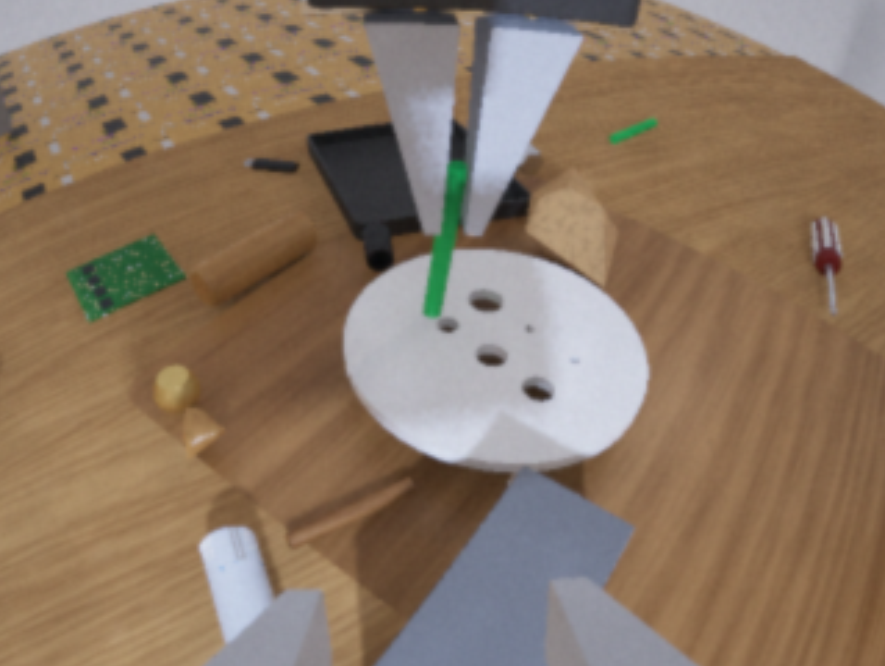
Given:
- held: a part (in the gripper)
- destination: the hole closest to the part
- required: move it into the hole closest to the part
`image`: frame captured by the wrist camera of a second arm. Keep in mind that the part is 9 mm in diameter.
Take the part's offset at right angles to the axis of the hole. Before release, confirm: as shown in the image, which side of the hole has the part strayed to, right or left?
Left

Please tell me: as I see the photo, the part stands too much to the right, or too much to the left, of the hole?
Too much to the left

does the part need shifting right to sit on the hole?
yes

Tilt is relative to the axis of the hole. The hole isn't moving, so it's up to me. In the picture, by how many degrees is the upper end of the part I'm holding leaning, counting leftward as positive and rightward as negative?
-4°

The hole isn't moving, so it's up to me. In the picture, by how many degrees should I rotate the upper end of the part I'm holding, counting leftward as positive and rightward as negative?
4°

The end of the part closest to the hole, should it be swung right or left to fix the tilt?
It should be swung right.

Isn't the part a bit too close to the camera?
No

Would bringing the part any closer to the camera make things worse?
No
